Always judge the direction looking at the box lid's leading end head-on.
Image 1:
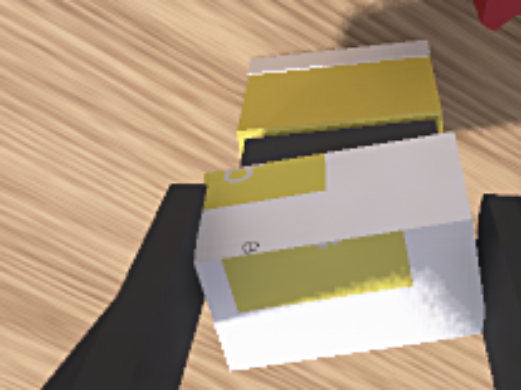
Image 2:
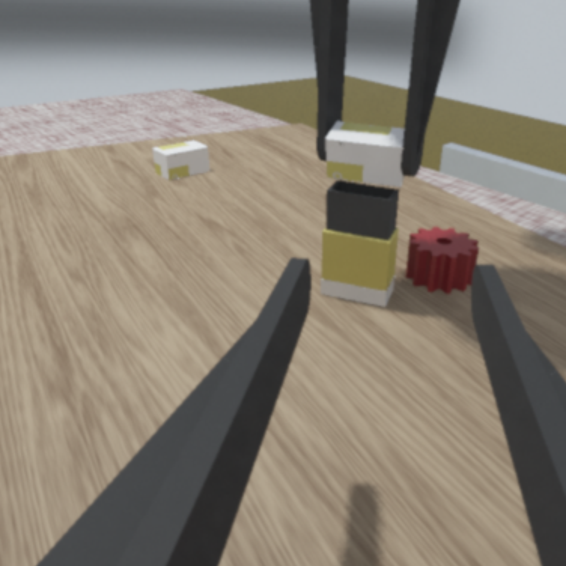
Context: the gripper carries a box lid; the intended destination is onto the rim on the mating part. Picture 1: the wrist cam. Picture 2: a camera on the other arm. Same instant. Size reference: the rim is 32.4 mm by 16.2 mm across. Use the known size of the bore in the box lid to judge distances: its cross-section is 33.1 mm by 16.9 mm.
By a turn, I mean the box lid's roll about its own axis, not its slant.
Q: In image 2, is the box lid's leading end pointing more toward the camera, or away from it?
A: Away
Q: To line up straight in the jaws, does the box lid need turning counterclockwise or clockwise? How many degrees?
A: 11.6 deg counterclockwise
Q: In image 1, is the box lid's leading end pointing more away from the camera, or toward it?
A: Away
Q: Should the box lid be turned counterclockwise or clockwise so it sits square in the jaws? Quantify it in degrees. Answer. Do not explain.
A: 11.6 deg counterclockwise
